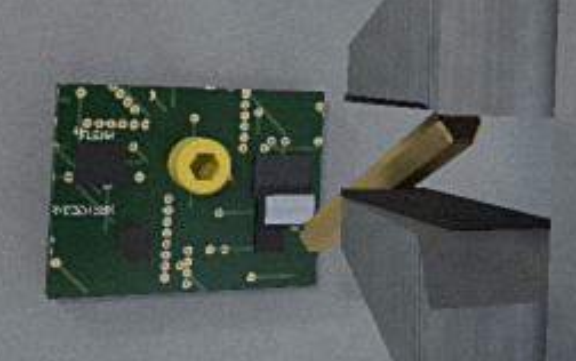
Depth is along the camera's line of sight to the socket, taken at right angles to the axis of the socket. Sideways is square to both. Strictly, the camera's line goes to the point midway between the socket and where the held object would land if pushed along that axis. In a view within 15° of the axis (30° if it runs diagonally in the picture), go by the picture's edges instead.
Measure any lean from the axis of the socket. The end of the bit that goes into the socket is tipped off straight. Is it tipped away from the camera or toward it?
away

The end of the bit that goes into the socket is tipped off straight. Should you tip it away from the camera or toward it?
toward

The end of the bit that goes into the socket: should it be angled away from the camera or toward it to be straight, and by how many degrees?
Toward the camera, 12°

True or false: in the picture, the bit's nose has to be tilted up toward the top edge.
True

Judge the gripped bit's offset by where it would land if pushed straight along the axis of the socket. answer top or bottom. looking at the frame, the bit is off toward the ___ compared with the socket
bottom

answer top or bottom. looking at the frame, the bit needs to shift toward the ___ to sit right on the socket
top

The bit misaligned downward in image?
Yes

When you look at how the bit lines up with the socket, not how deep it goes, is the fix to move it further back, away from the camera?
No

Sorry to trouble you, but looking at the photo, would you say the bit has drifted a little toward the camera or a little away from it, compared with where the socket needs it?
away

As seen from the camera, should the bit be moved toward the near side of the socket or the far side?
near
